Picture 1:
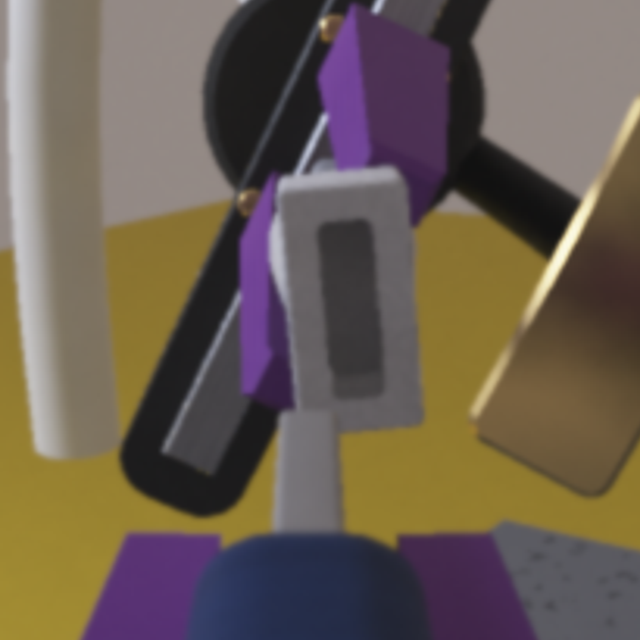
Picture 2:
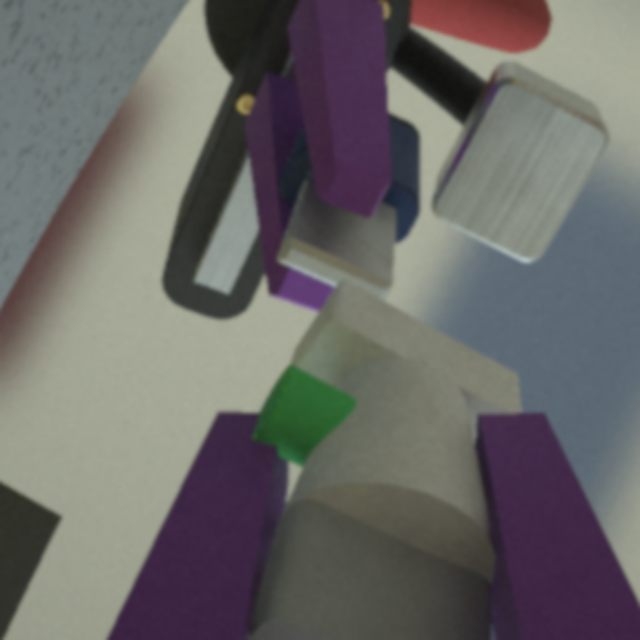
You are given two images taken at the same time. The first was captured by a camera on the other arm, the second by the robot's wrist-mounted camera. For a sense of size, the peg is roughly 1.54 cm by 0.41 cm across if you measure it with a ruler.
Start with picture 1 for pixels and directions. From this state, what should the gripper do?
Tilt the grasped piece's back end 3° nearer to the camera, pivoting on its leading end. Turn it 5° anticlockwise, as seen from its back end. Shift the grasped piece 4.2 mm to the left and 8.7 mm further from the camera. Then guide it straight on.
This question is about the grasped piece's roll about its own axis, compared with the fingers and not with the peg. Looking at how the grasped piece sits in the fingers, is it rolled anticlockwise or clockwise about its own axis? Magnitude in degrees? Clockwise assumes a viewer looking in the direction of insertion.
clockwise, 30°
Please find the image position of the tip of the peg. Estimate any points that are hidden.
[309, 502]
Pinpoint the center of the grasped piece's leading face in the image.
[352, 311]
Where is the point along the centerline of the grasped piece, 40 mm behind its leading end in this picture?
[340, 233]
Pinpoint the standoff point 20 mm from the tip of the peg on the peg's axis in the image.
[309, 405]
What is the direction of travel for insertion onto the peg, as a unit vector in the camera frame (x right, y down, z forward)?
[0.00, 0.11, -0.99]
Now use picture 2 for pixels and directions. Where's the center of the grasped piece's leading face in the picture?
[406, 363]
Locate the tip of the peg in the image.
[334, 275]
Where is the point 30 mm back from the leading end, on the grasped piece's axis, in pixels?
[385, 560]
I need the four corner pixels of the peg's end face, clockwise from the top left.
[289, 245], [386, 288], [378, 303], [282, 261]
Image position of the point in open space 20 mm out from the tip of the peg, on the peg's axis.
[318, 360]
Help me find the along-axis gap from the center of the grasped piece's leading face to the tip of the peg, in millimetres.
19.6 mm
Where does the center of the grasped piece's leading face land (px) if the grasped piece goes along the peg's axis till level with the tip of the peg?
[408, 279]
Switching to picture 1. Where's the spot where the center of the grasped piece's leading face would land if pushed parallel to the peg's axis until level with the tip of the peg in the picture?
[361, 389]
